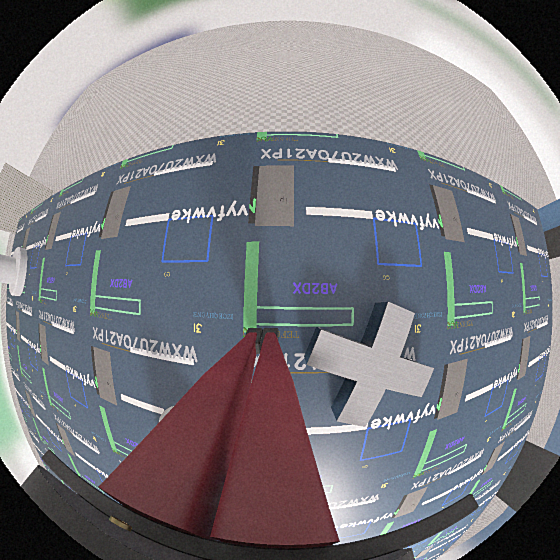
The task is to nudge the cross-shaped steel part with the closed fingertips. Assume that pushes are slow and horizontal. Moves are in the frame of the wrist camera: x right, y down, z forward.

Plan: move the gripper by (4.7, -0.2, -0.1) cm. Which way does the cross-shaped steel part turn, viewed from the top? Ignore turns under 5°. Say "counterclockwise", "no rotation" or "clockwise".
clockwise
